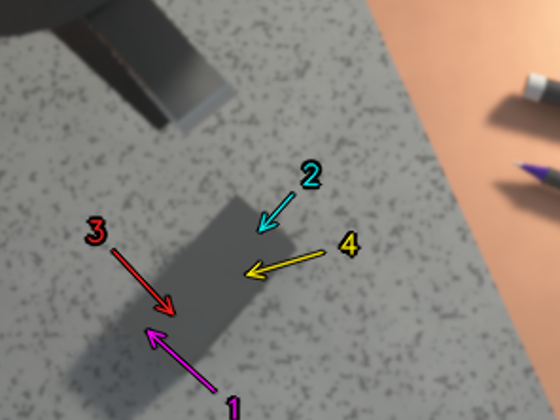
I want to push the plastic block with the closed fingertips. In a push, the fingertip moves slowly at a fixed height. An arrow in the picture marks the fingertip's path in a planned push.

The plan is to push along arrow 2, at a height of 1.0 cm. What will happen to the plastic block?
It slides along with almost no turn.
